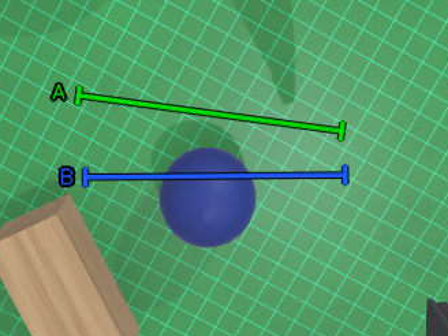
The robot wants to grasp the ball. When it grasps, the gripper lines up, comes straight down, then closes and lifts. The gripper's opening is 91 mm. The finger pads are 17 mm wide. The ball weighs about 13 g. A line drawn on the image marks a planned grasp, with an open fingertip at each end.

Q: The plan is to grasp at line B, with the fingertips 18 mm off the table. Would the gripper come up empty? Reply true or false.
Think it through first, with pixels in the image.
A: Open fingertips: [85, 177] and [345, 174]
Way in: clear.
The fingers overlap it by 16 mm from their tips.
Width at the pads: 33 mm
Once gripped, the pads press on it about 10° from head-on.
Weight: about 13 g
Center of mass: [207, 196], 8 mm horizontally from the middle of where it's gripped
The pads can hold that.
Answer: false
